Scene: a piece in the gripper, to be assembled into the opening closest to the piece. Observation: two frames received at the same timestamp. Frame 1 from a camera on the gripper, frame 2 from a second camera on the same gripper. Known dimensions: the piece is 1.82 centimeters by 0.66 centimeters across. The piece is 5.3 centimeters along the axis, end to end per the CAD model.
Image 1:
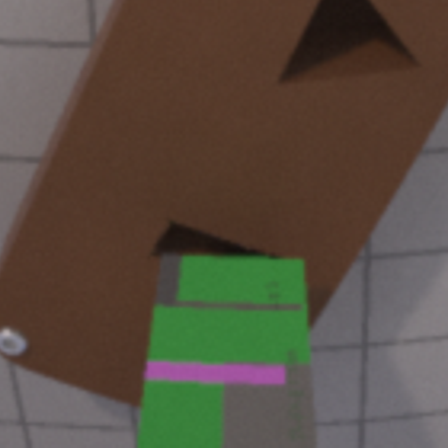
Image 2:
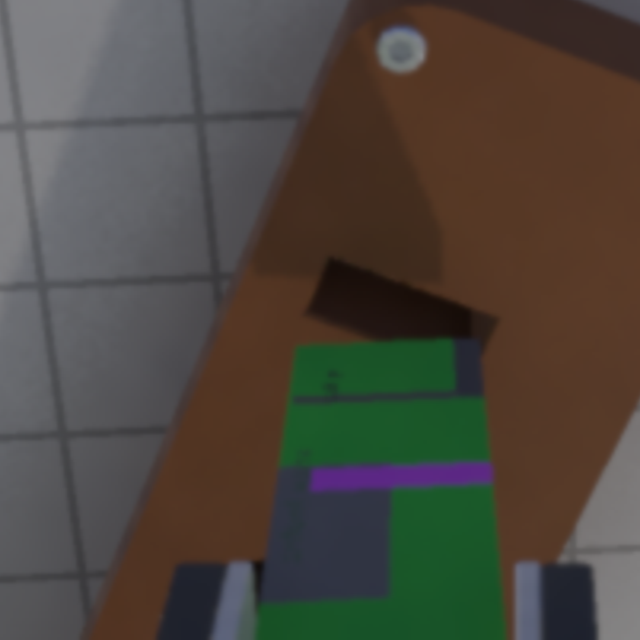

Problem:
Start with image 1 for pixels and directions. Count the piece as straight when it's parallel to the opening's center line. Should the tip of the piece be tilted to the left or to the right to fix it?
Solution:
The tip should be tilted to the left.
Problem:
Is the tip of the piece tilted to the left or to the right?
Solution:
The tip is tilted to the right.
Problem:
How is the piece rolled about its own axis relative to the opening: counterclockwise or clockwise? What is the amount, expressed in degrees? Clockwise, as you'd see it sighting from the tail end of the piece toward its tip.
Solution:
Counterclockwise, 23°
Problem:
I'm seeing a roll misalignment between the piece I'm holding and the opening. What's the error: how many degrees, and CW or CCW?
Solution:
23° CCW
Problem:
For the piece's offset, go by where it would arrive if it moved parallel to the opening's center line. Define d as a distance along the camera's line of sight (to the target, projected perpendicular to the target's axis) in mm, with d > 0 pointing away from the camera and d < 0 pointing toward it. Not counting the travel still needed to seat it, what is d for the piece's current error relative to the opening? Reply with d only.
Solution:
-2.4
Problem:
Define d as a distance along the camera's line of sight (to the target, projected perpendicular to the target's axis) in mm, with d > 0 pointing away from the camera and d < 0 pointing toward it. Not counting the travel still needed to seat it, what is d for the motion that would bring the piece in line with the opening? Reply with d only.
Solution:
2.4
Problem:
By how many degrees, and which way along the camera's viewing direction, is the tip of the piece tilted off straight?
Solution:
3° toward the camera
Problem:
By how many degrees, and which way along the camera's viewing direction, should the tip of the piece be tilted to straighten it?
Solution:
3° away from the camera
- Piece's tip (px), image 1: [232, 275]
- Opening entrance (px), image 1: [223, 262]
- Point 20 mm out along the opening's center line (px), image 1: [227, 355]
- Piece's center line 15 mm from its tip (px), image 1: [230, 352]
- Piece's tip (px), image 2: [388, 371]
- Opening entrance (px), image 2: [400, 315]
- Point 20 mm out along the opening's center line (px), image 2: [390, 437]
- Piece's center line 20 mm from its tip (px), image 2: [385, 496]
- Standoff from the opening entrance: 6.2 mm
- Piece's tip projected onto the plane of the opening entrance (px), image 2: [392, 336]
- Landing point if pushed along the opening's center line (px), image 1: [230, 249]
